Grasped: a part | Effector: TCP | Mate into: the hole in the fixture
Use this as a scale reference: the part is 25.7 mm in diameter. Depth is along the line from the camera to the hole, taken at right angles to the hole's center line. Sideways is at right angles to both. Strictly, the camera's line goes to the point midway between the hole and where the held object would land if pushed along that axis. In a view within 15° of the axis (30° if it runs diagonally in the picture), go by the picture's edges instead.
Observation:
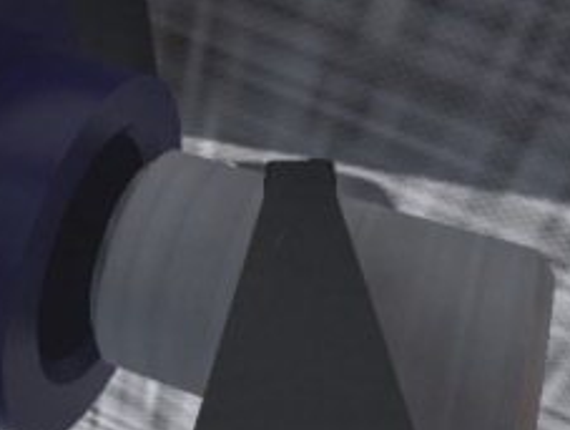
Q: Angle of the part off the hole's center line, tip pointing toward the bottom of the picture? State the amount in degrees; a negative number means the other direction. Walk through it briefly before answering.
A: Tip at (134, 248)
30 mm back along its center line: (365, 322)
If it were straight, that would be at (365, 321)
The difference has a component of 1.3 px toward the bottom of the picture
At about 9.49 px/mm, that's 1.3 / 9.49 = 0.1 mm
Its tail end leans asin(0.1 / 30) = 0° that way
Answer: 0
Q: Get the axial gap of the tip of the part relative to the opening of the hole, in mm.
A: 3.3
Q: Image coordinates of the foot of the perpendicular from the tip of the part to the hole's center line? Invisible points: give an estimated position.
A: (131, 255)
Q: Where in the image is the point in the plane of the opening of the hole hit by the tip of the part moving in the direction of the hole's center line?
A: (111, 241)
